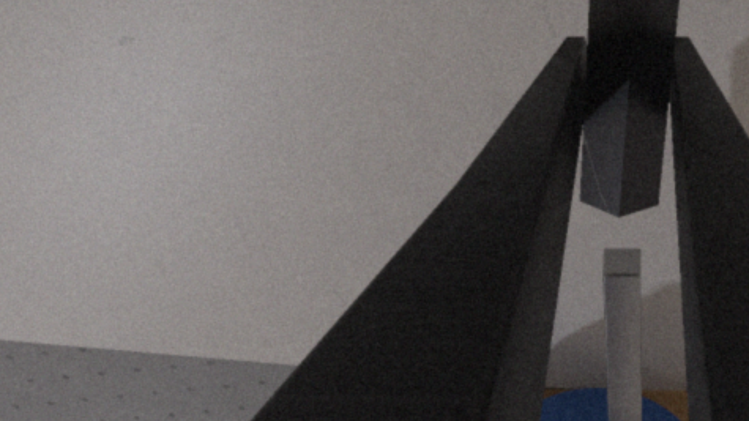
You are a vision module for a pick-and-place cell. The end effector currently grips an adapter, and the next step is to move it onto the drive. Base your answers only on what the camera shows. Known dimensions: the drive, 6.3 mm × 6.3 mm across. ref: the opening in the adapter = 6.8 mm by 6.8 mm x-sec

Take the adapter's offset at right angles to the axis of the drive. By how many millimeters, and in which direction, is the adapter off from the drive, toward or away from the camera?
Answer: 5.9 mm toward the camera
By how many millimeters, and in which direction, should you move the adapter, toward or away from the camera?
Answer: 5.9 mm away from the camera
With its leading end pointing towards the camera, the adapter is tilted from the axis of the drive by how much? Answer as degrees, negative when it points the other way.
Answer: +6
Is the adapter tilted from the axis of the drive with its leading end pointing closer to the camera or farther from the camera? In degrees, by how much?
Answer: 6° closer
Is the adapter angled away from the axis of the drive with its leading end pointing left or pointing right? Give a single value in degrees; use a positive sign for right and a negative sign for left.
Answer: -4
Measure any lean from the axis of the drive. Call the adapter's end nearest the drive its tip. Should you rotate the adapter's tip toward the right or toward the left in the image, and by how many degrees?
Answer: Toward the right, 4°
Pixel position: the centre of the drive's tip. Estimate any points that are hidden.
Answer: [622, 260]
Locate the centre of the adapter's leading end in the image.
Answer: [619, 190]
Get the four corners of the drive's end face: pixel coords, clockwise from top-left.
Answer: [603, 246], [641, 246], [640, 275], [602, 275]
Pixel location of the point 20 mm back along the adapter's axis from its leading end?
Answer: [627, 75]
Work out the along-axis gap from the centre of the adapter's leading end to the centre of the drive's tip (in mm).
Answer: 21.6
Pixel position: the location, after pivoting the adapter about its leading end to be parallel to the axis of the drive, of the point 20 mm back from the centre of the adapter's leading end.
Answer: [616, 83]
